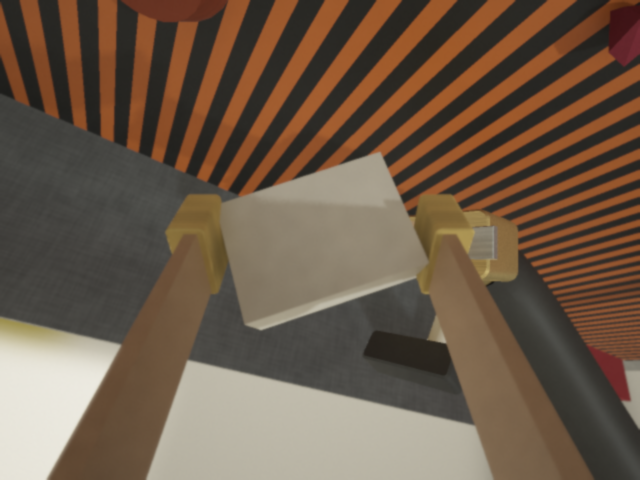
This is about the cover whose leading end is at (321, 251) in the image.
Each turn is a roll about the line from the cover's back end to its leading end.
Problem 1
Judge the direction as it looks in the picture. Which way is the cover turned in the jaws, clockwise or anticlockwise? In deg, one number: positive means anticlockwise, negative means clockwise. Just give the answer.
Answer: 18
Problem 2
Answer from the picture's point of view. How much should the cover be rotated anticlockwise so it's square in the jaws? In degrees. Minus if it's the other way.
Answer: -18
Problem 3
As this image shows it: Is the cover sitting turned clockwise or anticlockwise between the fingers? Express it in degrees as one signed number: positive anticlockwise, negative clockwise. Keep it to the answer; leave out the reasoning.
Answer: 18
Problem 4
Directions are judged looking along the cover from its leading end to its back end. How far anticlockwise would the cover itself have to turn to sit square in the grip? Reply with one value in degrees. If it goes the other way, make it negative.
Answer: 18
